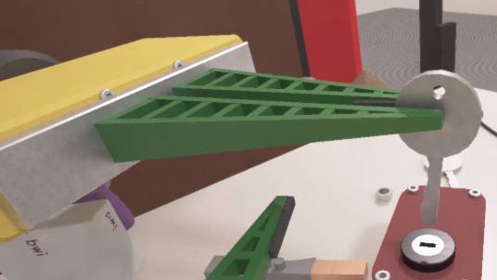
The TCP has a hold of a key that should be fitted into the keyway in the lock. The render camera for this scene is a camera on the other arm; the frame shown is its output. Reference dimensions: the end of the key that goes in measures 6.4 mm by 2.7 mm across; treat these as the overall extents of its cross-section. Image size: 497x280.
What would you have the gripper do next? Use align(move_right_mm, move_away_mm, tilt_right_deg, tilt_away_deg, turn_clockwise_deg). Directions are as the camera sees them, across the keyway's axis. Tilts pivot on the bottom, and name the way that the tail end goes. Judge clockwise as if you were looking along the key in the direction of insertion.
align(0.0, 0.1, -4, 1, -1)
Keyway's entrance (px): [427, 245]
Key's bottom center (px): [427, 224]
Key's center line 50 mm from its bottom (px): [438, 94]
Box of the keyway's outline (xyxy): [418, 241, 436, 248]
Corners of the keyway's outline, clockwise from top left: [420, 241], [436, 243], [435, 248], [418, 246]
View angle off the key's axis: 52°
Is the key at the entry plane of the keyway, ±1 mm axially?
No
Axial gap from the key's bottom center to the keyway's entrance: 10.1 mm
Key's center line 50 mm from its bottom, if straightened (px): [426, 93]
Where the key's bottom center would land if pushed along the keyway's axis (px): [427, 245]
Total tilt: 4°
